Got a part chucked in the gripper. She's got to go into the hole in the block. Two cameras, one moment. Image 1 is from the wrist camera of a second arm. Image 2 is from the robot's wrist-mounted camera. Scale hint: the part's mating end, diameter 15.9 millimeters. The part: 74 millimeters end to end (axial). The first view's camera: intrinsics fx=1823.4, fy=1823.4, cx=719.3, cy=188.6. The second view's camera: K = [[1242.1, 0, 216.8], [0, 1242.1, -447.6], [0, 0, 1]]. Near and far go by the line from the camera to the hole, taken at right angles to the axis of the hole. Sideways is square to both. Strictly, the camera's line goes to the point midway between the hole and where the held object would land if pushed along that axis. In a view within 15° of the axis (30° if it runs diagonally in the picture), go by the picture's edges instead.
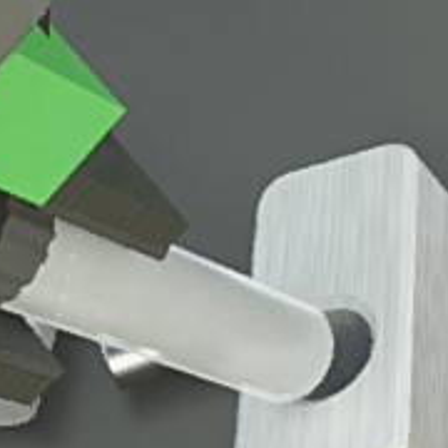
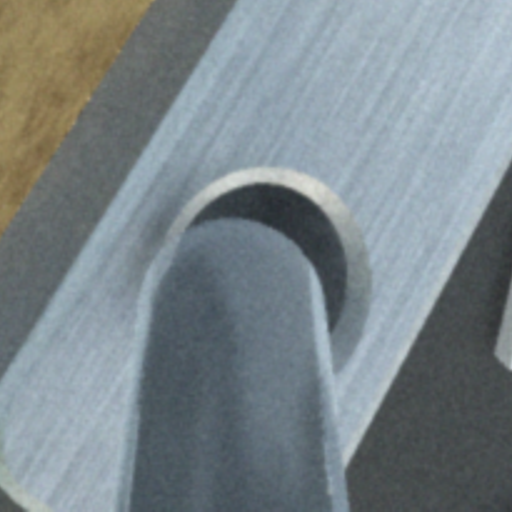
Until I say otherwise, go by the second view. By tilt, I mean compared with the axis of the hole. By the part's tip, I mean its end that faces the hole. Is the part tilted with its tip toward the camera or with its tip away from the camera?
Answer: It's tilted 4° with its tip toward the camera.
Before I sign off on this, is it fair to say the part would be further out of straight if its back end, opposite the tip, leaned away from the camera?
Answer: Yes
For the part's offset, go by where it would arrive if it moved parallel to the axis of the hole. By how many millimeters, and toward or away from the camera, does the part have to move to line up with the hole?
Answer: 1.8 mm away from the camera.
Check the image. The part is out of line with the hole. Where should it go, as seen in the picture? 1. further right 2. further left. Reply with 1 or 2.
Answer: 1
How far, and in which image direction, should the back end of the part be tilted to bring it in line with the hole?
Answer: 15° to the right
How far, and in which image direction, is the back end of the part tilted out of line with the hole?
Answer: 15° to the left
